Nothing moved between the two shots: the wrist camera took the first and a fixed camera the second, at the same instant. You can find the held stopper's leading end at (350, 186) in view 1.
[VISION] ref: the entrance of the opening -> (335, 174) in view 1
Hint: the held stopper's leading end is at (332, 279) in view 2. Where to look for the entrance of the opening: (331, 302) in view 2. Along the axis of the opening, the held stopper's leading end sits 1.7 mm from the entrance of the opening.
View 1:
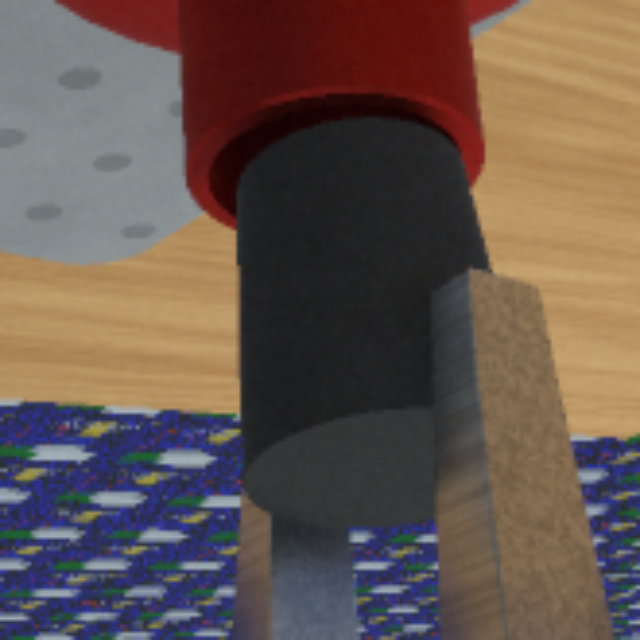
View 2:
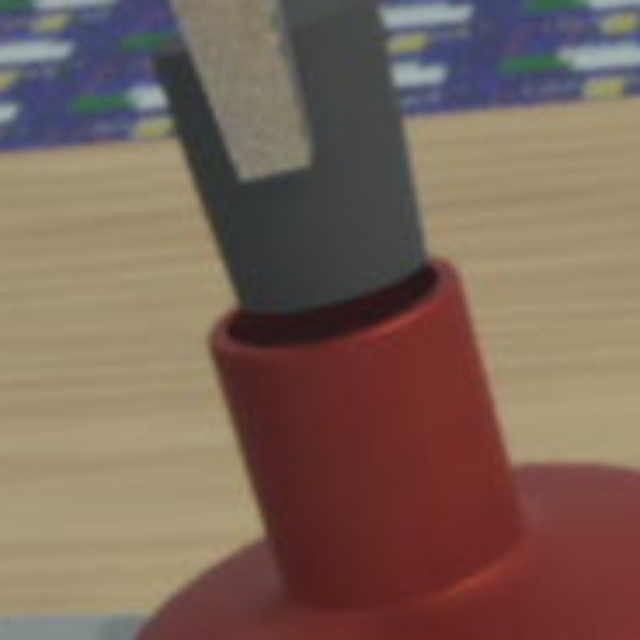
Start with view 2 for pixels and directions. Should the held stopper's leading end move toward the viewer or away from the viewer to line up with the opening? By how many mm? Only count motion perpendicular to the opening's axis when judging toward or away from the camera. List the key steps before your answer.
View 2: leading end at (332, 279), opening at (331, 302)
View 1: leading end at (350, 186), opening at (335, 174)
Let g be the gap along the axis, d the offset away from view 2's camera, and s the offset to the right in view 2
s ≈ 0.7 mm
In view 2 it looks 2.0 mm out along the axis: 0.96 g + 0.3 d = 2.0
In view 1 it looks 1.0 mm out along the axis: 0.86 g - 0.46 d + 0.2 s = 1.0
Solving: g = 1.7 mm, d = 1.3 mm
So: Toward, 1.3 mm

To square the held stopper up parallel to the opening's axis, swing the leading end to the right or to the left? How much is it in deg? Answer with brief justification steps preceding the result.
Leading end at (332, 279)
10 mm back along its center line: (304, 174)
If it were straight, that would be at (303, 175)
The difference has a component of 1.4 px to the right
At about 11.17 px/mm, that's 1.4 / 11.17 = 0.1 mm
Its back end leans asin(0.1 / 10) = 1° that way, so its leading end points to the left
So: Right, 1°

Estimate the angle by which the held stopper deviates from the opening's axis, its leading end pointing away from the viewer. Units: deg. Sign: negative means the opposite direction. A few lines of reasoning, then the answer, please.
Leading end at (332, 279)
10 mm back along its center line: (304, 174)
If it were straight, that would be at (303, 175)
The difference has a component of 1.7 px away from the viewer
At about 2.8 px/mm, that's 1.7 / 2.8 = 0.6 mm
Its back end leans asin(0.6 / 10) = 3° that way, so its leading end points toward the viewer
So: -3
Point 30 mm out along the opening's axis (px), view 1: (365, 538)
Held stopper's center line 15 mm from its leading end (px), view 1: (373, 356)
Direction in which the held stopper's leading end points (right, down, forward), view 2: [0.24, 0.93, 0.29]
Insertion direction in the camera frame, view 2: [0.24, 0.90, 0.35]
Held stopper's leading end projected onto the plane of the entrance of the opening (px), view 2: (337, 296)
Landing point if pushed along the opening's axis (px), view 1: (349, 167)
